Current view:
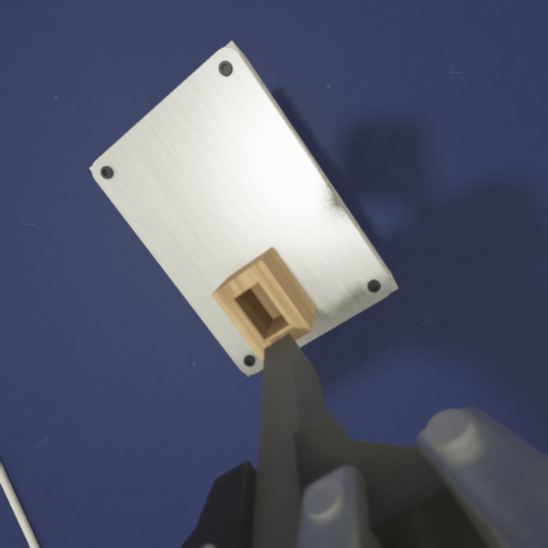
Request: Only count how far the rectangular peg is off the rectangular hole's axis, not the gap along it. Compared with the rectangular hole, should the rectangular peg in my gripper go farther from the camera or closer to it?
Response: It should go closer to the camera.
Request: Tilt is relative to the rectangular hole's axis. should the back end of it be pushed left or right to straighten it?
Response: left
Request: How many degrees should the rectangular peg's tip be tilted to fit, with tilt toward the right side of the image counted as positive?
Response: 7°
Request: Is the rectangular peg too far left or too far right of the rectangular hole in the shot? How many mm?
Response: Right, 12.6 mm
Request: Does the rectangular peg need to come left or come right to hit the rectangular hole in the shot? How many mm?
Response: Left, 12.6 mm
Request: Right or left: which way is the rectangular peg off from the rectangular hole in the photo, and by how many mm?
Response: Right, 12.6 mm
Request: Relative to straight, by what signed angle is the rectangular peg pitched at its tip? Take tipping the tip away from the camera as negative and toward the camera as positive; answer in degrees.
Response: -5°
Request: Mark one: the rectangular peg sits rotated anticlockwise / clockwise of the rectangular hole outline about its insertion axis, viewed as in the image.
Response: clockwise
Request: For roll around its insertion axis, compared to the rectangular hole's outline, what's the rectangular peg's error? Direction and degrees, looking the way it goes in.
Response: Clockwise 2°
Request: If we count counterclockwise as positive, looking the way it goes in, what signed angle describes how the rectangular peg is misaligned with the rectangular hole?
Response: -2°
